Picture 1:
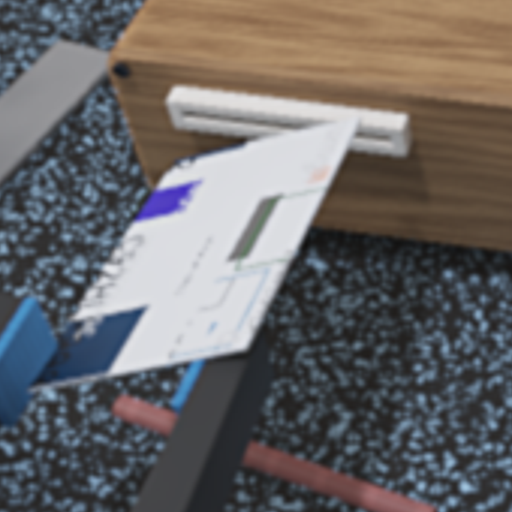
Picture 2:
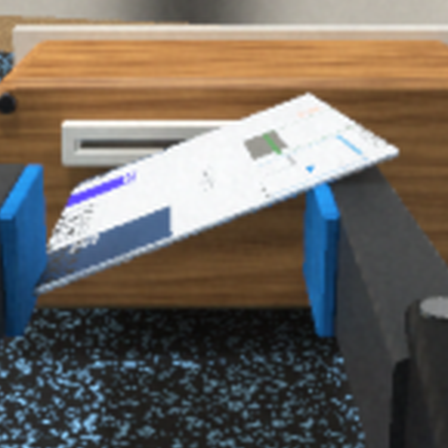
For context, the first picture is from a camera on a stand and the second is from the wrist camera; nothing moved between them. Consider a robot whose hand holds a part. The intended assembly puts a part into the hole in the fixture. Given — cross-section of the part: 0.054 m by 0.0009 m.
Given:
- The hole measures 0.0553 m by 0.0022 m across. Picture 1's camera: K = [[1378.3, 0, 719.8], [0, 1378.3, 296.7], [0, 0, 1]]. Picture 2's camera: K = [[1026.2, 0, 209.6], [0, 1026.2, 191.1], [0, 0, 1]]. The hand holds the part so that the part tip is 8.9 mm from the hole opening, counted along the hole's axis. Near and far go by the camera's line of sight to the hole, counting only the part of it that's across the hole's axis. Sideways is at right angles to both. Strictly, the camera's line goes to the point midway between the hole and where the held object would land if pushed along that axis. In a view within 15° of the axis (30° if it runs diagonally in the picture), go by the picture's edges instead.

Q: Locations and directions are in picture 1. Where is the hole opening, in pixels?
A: (286, 128)
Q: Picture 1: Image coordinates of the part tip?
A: (267, 139)
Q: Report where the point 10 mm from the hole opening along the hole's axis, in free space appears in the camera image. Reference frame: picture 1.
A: (273, 153)
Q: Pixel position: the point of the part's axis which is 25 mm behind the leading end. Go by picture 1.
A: (233, 197)
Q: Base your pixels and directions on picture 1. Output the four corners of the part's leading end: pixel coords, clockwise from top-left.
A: (180, 158), (356, 116), (357, 119), (182, 161)
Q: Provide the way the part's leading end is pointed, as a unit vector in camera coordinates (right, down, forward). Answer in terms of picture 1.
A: [0.08, -0.64, 0.76]
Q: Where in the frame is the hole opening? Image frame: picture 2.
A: (199, 145)
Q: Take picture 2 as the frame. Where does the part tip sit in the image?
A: (193, 141)
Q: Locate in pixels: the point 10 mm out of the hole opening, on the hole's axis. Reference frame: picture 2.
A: (198, 158)
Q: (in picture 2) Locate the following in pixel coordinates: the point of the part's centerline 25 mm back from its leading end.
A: (197, 158)
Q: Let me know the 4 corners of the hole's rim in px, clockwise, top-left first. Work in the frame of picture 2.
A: (78, 141), (320, 141), (320, 150), (78, 150)
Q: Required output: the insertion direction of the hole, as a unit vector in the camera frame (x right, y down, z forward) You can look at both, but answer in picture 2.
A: [0.00, -0.31, 0.95]
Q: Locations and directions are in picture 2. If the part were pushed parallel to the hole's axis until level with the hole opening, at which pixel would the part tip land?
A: (193, 130)
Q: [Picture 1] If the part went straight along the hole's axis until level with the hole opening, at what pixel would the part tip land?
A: (279, 117)
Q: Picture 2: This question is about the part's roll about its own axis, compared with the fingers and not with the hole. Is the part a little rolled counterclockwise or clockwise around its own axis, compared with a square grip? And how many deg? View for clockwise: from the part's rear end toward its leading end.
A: 21.1° counterclockwise
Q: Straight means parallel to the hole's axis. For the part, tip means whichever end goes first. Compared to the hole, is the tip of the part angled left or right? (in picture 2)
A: Left.
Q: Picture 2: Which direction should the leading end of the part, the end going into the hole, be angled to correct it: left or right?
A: right
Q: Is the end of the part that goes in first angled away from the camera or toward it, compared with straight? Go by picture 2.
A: away
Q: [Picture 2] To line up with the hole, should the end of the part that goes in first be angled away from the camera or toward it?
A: toward
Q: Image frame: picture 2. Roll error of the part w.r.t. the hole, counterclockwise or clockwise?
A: Counterclockwise
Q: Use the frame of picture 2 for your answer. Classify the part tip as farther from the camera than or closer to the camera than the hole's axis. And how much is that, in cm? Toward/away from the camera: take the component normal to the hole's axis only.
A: 0.35 cm closer
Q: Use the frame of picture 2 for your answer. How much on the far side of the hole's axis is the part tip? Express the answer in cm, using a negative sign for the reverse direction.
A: -0.35
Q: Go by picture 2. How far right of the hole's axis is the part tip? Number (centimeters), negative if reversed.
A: -0.14
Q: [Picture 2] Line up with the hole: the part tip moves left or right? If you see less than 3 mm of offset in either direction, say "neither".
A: neither
